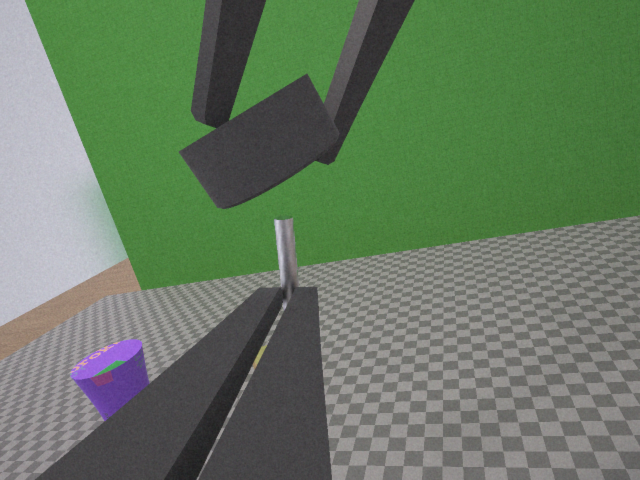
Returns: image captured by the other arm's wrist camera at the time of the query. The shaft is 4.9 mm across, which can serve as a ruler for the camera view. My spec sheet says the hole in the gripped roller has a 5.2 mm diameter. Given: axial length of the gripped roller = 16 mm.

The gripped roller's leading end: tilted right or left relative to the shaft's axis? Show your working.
Leading end at (278, 170)
10 mm back along its center line: (256, 135)
If it were straight, that would be at (274, 129)
The difference has a component of 18.3 px left
At about 4.15 px/mm, that's 18.3 / 4.15 = 4.4 mm
Its back end leans asin(4.4 / 10) = 26° that way, so its leading end points right
=> right

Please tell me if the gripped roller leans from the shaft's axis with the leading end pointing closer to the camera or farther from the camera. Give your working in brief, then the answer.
If it were straight, the gripped roller would be seen about 83° from end-on
It's seen about 82° from end-on
Its back end leans 83 - 82 = 1° closer to the camera, so its leading end points farther from the camera
=> farther
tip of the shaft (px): (283, 217)
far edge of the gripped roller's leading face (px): (276, 161)
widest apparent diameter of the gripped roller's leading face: 143 px
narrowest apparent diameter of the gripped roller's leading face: 22 px
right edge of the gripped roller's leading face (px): (339, 134)
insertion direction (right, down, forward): [0.07, 0.96, 0.29]
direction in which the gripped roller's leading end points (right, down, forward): [0.49, 0.81, 0.33]
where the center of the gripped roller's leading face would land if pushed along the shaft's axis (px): (283, 217)
